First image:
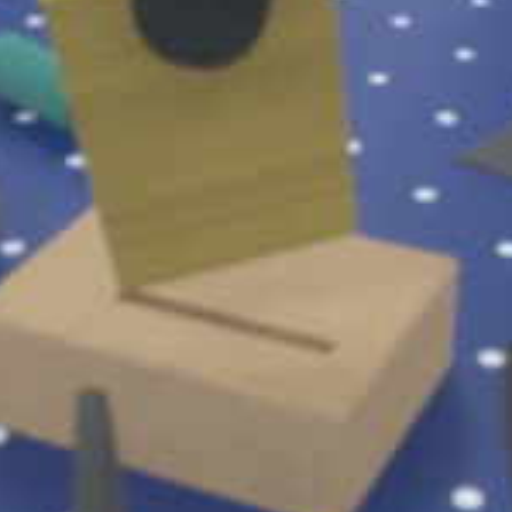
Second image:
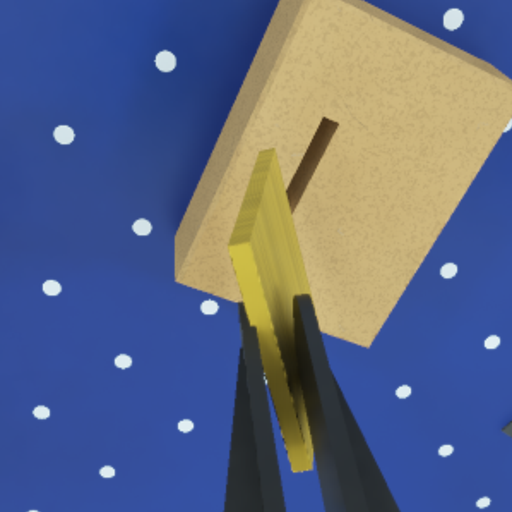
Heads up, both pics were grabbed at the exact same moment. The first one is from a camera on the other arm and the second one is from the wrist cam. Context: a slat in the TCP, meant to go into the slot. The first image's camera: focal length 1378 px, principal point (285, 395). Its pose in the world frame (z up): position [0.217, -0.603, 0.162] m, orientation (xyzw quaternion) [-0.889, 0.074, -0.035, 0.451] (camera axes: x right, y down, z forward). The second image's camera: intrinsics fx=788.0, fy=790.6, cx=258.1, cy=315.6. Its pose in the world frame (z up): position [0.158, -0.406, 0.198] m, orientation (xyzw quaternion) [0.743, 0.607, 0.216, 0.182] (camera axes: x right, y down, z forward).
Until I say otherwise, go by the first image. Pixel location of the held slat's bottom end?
(238, 258)
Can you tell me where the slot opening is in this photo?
(223, 320)
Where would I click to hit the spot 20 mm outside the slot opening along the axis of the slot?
(219, 222)
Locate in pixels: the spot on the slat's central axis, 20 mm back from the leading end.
(221, 166)
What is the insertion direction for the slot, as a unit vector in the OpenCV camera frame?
[0.00, 0.81, 0.59]
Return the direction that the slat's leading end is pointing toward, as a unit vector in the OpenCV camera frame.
[0.11, 0.68, 0.72]
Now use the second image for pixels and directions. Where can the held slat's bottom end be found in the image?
(290, 240)
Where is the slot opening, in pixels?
(289, 201)
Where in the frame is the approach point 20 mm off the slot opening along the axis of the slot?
(301, 239)
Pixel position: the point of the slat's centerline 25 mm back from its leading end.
(284, 285)
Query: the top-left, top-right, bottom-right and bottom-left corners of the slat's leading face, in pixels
(259, 150), (275, 147), (318, 321), (304, 324)
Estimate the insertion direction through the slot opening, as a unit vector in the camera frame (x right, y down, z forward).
[-0.10, -0.53, 0.84]
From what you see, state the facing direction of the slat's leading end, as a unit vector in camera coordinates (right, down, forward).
[0.09, -0.44, 0.89]
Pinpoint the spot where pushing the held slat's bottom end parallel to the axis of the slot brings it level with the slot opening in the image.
(282, 214)
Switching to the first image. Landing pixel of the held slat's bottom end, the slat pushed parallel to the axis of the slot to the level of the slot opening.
(240, 325)
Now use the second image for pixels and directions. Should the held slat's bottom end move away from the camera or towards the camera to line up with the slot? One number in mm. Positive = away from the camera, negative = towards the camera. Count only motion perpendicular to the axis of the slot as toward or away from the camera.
-3
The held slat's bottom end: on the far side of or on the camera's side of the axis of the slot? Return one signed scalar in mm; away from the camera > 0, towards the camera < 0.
3
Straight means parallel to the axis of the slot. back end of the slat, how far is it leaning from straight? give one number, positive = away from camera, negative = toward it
-9°
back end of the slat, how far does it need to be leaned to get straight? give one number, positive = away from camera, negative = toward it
+9°
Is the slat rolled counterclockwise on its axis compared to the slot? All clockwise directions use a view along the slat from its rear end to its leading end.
yes
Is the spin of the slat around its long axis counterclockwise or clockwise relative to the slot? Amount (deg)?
39° counterclockwise
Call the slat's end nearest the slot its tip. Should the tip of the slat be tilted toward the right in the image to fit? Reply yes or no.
no
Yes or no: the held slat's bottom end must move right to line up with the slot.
yes
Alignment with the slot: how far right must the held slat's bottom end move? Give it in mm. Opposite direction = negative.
3
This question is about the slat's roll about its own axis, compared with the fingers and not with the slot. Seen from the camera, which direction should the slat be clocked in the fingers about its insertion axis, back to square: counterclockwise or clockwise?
clockwise
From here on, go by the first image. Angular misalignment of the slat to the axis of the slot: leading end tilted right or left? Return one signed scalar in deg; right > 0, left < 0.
7
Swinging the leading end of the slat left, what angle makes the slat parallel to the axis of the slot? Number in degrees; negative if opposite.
7
